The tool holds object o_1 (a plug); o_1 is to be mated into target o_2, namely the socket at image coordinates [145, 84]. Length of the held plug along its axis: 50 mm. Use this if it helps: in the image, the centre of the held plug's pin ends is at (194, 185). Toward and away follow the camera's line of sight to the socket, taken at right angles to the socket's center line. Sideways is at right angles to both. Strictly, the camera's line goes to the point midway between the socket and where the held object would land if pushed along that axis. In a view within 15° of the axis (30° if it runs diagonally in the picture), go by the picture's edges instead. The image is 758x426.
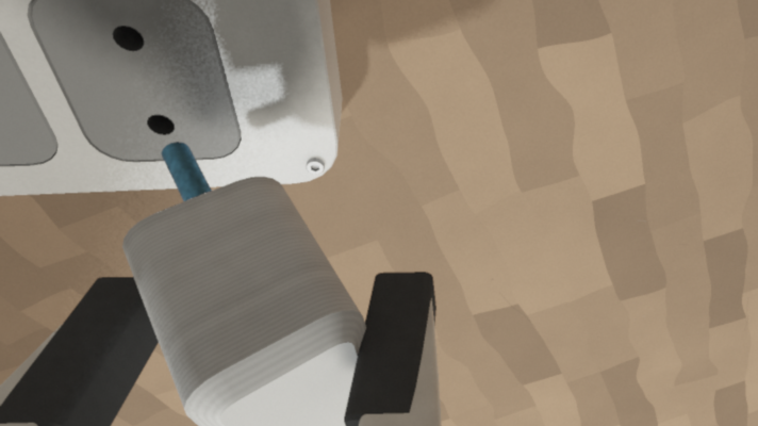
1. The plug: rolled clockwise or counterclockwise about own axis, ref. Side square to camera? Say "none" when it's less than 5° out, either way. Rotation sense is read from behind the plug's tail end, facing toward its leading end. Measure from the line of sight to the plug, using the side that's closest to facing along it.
none
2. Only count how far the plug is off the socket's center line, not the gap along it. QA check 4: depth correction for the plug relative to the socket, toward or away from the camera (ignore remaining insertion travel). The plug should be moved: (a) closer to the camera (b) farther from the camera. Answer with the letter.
a
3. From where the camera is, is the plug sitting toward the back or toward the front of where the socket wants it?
back
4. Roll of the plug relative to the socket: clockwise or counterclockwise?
Counterclockwise
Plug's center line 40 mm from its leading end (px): (280, 358)
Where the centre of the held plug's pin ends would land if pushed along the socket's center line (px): (218, 124)
